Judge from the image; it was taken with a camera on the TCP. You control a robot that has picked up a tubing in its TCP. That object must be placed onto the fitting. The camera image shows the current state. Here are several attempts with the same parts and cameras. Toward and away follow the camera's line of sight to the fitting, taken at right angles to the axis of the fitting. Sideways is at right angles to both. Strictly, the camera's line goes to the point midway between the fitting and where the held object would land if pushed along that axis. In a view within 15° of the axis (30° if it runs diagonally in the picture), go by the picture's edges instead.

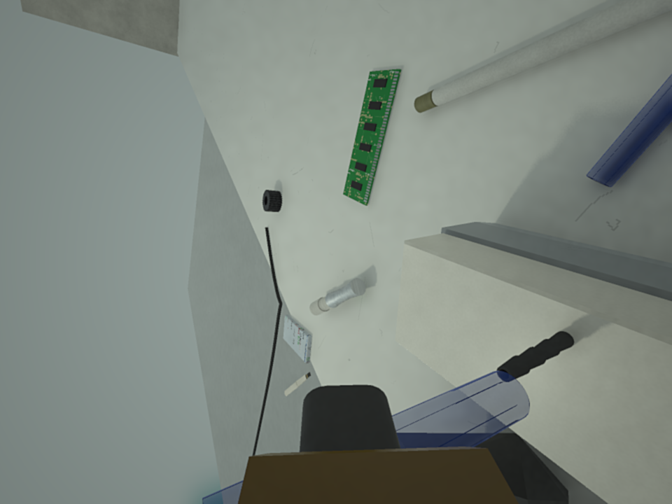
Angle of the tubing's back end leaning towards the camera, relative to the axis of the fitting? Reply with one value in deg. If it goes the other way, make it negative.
0
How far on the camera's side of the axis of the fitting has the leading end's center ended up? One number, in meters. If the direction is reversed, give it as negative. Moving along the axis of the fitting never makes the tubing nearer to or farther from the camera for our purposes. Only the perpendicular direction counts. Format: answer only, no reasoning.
0.0018
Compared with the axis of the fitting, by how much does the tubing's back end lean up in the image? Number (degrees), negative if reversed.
3
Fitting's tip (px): [504, 374]

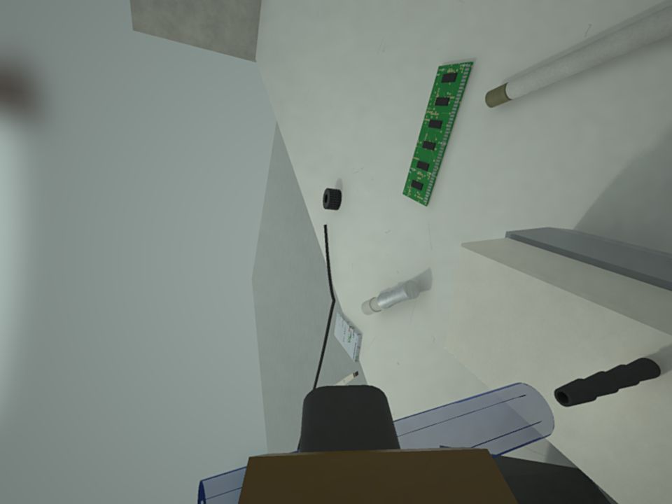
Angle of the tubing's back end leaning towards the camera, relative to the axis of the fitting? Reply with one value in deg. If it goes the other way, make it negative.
0
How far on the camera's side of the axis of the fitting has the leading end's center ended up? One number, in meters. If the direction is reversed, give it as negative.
0.0000
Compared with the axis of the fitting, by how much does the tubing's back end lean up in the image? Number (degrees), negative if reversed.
0
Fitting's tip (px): [562, 397]

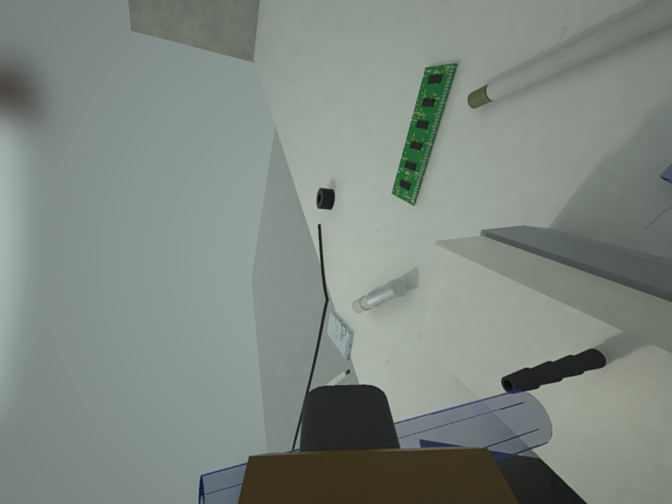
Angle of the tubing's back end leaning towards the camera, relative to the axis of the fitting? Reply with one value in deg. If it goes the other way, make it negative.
2
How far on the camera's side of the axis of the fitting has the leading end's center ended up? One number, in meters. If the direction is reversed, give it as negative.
0.0022
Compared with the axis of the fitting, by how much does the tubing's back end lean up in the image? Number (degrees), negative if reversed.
2
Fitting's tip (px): [508, 385]

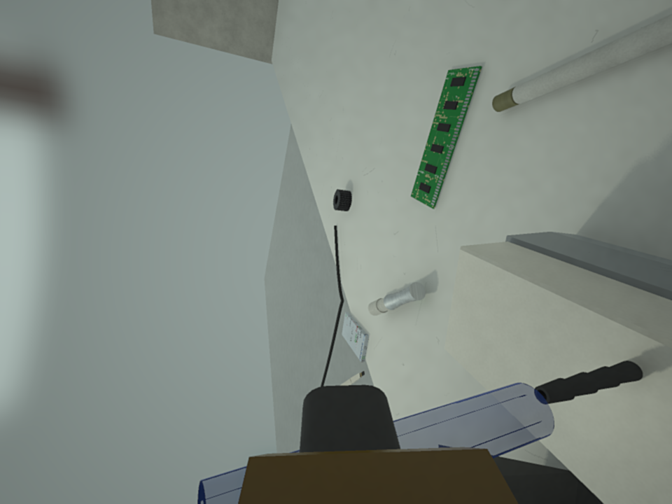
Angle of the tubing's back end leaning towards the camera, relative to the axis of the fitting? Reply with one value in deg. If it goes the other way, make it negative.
1
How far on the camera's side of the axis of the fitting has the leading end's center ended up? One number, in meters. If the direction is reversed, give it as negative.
0.0032
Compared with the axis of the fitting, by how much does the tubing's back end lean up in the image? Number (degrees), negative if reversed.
-2
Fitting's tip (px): [541, 395]

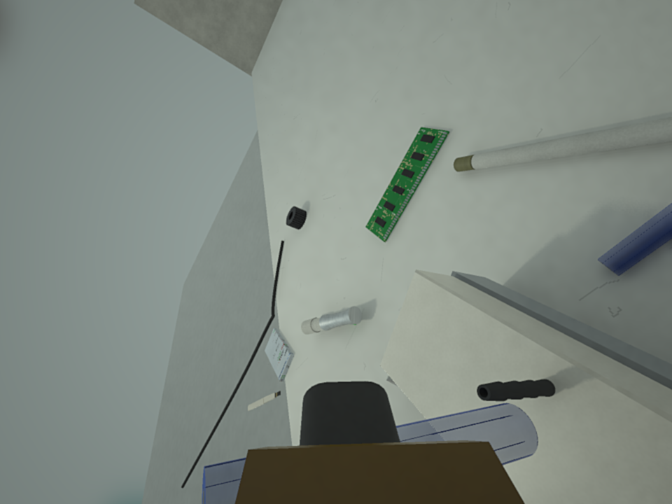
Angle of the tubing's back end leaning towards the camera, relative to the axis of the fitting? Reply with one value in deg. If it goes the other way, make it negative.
-7
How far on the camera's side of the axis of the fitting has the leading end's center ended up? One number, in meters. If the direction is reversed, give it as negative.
0.0063
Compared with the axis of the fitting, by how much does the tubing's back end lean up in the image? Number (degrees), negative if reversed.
-3
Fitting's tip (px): [483, 392]

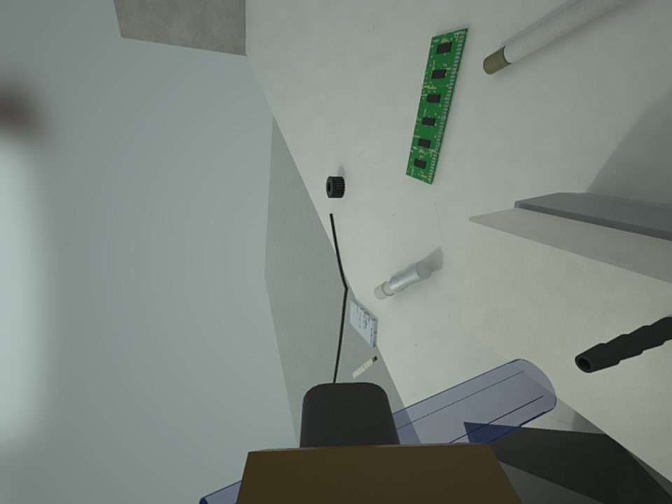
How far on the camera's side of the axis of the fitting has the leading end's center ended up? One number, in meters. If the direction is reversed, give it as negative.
-0.0010
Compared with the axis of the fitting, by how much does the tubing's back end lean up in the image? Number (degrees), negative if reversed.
-2
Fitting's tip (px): [584, 363]

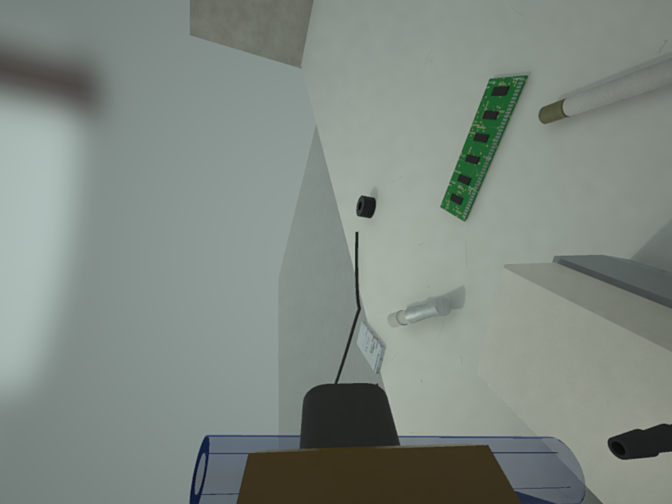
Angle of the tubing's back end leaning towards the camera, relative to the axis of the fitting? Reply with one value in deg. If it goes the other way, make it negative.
-1
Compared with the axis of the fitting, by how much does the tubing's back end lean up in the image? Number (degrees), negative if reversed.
8
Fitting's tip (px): [618, 448]

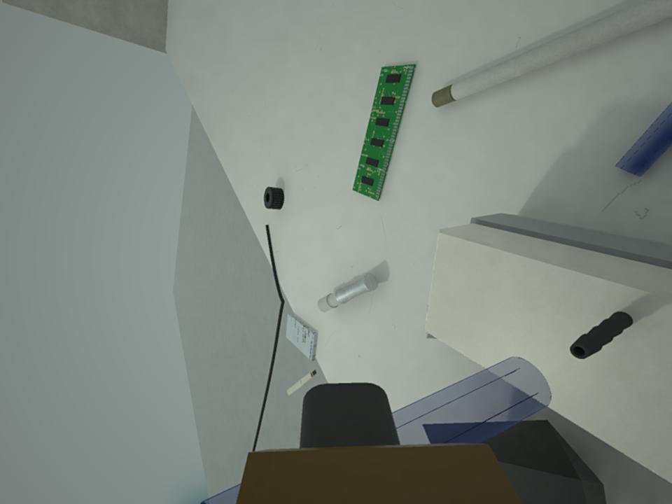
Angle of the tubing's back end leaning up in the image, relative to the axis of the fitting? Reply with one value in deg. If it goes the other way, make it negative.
-8
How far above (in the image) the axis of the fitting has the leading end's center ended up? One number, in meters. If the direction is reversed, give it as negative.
0.0013
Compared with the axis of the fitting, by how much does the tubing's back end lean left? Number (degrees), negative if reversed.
11
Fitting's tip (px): [578, 351]
